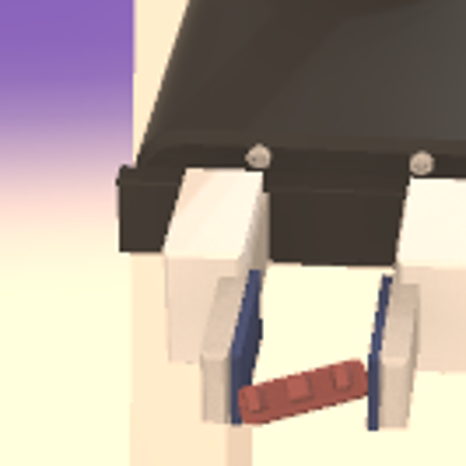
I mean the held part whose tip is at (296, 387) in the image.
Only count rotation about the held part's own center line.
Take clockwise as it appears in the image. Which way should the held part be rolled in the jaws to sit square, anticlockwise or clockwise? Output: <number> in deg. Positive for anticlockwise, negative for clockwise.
-16.5
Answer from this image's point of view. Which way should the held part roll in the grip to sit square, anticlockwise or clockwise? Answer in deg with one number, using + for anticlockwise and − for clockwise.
-16.5
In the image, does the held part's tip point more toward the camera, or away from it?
Toward
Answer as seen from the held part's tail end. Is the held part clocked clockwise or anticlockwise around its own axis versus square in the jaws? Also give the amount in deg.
16.5° clockwise
